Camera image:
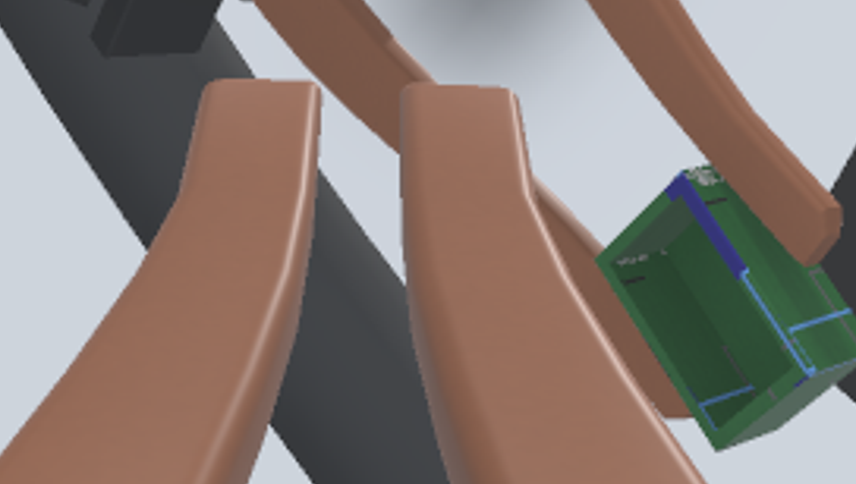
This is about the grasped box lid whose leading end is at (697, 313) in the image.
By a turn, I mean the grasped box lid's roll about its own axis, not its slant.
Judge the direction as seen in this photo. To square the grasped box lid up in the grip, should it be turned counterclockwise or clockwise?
counterclockwise
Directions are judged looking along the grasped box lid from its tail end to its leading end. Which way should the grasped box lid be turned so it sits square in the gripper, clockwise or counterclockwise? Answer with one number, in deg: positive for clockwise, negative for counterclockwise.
10
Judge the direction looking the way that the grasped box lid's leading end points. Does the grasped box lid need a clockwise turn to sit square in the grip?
yes
